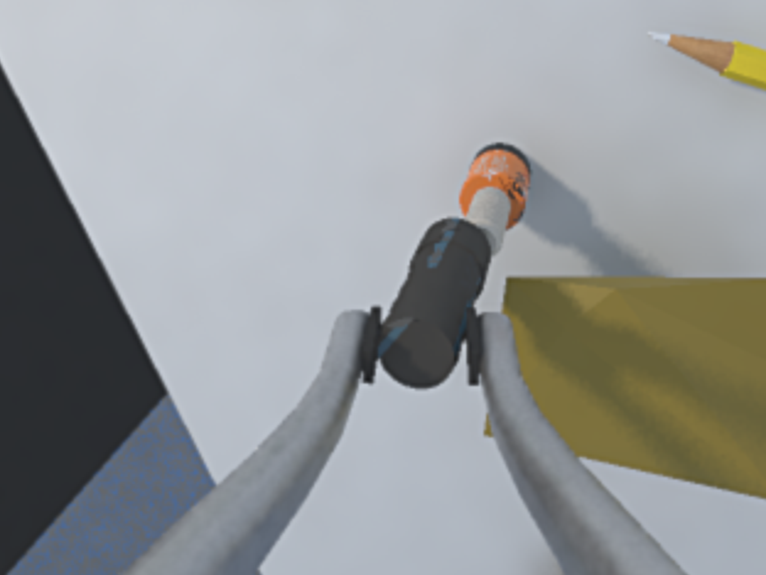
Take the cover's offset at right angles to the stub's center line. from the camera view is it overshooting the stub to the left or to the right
to the left
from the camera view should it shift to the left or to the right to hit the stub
to the right
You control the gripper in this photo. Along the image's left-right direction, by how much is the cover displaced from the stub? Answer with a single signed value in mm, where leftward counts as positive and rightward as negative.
+4.8 mm
